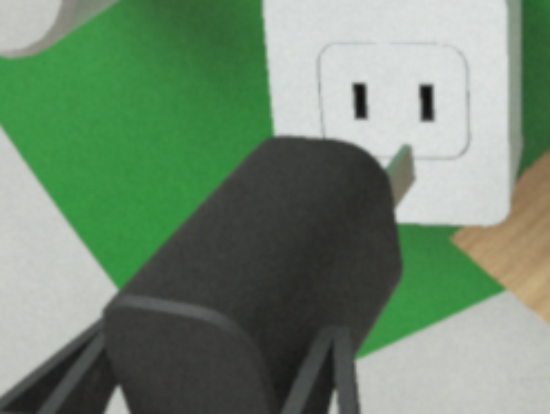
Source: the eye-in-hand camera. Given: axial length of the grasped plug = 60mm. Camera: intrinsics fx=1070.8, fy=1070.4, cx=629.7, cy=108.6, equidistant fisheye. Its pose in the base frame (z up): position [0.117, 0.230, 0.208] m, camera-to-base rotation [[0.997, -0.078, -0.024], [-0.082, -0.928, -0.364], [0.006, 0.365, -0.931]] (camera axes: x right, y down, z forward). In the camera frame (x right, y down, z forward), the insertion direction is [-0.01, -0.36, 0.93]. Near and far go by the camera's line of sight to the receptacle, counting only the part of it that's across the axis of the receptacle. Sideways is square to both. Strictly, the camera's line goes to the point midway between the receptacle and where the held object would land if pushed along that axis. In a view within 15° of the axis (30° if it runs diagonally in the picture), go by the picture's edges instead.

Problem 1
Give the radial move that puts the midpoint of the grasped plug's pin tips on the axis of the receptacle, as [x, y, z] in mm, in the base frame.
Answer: [-3.4, -2.3, 0.0]
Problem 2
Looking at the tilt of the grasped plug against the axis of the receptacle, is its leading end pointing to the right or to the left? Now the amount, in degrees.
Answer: Right, 6°
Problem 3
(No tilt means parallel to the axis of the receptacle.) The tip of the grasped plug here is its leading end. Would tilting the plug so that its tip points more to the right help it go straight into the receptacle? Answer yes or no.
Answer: no
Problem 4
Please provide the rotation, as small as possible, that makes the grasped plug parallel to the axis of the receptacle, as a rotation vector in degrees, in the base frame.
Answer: [-4, 10, 0]
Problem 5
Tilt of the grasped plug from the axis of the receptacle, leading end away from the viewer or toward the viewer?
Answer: Toward
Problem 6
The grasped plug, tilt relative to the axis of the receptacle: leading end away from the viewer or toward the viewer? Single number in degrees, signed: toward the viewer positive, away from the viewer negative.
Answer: 9
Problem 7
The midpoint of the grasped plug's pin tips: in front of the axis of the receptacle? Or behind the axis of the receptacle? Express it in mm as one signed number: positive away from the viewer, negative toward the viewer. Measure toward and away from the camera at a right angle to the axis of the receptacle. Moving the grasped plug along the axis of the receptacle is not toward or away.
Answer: -3.8
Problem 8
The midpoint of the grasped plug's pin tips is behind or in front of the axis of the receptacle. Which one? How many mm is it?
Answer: In front, 3.8 mm
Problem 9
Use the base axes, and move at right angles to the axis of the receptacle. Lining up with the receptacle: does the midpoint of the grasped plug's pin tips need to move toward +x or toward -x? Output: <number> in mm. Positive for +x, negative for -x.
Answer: -3.4
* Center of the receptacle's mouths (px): [393, 102]
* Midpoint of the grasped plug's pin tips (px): [373, 157]
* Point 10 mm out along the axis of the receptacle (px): [382, 122]
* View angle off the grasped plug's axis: 37°
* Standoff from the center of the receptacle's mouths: 30.9 mm
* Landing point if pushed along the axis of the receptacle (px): [409, 89]
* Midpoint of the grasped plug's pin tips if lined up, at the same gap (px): [355, 172]
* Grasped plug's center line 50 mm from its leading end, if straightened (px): [286, 330]
